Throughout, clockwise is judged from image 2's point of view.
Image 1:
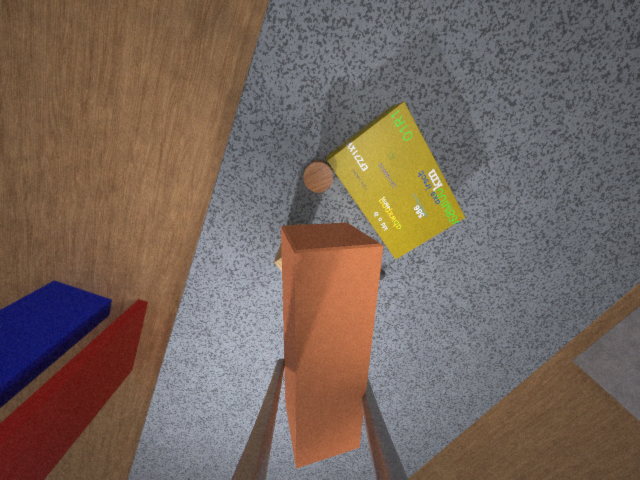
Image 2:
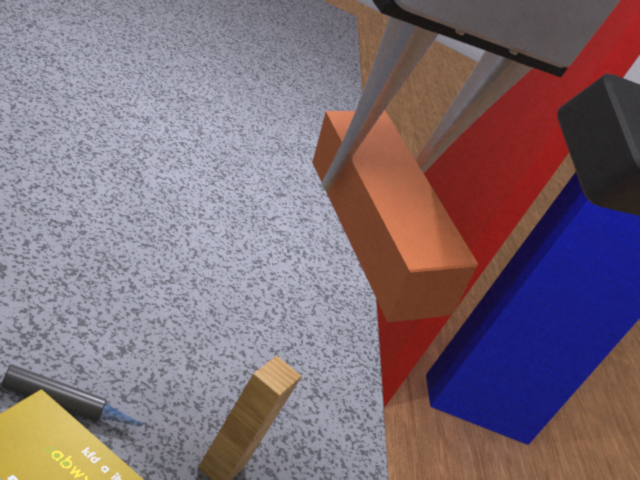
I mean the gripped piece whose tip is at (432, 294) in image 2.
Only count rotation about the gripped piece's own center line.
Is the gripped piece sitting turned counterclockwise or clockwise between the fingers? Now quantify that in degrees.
Counterclockwise, 17 degrees
